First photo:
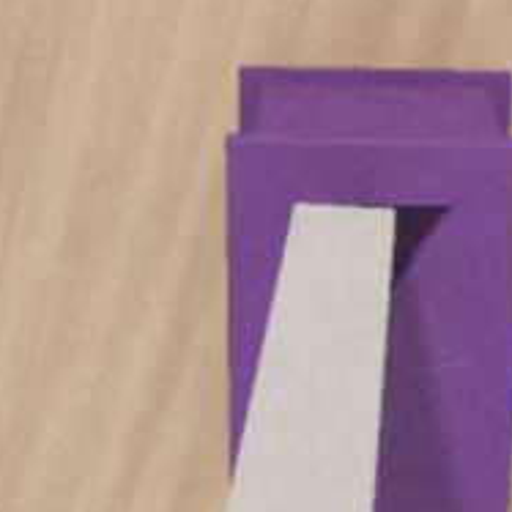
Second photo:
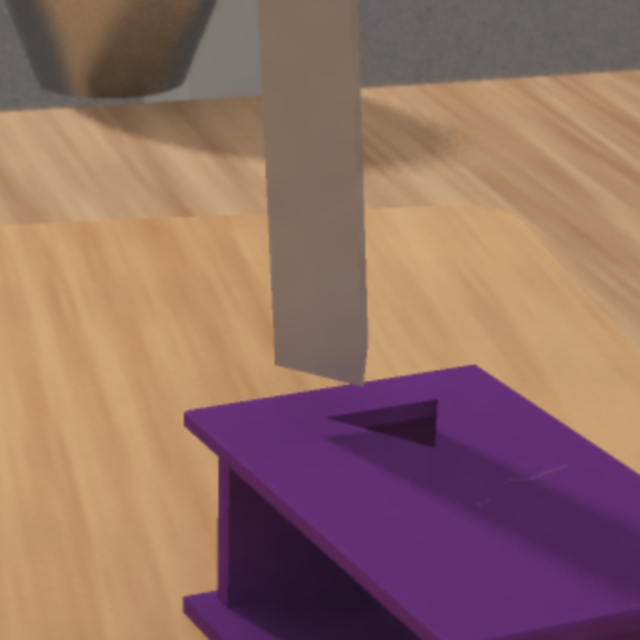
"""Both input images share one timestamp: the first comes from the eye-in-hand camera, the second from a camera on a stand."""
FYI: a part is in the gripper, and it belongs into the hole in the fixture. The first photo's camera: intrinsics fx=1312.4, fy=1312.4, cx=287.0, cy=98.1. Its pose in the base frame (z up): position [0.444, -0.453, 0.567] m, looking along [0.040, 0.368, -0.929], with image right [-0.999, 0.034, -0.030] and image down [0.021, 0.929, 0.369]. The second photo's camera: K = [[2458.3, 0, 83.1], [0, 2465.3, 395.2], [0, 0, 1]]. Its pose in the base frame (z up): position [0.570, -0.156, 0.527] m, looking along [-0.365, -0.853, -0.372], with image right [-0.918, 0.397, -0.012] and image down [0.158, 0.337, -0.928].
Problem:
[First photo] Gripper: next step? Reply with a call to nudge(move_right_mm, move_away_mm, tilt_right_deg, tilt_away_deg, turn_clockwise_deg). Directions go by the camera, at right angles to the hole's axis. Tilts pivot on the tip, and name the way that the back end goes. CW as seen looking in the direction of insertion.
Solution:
nudge(6.0, 4.2, 5, -1, 0)
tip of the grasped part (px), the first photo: (344, 231)
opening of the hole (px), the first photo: (393, 235)
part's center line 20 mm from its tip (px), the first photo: (330, 323)
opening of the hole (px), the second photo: (399, 421)
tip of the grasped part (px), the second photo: (335, 364)
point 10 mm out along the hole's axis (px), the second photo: (402, 337)
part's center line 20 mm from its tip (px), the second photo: (329, 196)
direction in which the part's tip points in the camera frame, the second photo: [0.08, 0.90, 0.42]
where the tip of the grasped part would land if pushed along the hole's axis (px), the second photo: (334, 417)
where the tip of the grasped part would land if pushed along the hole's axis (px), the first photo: (343, 207)

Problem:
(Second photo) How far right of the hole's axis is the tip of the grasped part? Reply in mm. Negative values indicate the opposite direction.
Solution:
-7.3

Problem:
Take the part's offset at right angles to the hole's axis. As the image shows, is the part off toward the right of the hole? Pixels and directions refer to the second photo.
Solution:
No
